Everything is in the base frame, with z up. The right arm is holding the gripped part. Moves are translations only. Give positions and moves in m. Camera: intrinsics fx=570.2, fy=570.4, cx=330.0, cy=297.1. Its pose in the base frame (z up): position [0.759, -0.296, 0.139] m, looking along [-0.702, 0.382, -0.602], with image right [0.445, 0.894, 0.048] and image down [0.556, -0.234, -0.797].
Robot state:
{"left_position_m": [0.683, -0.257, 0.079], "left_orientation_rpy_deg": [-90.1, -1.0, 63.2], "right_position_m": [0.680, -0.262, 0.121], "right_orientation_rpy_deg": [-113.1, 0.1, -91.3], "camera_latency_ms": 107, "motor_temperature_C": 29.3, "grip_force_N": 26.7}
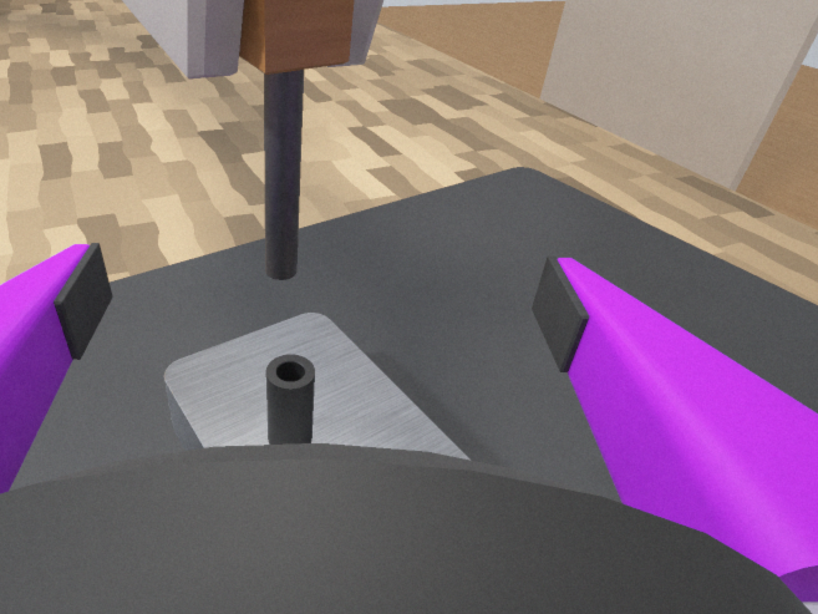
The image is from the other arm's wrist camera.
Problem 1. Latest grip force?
26.7 N
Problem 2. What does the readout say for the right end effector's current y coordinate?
-0.262
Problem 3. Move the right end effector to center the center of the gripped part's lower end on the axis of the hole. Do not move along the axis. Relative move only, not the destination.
[-0.003, 0.003, 0.000]
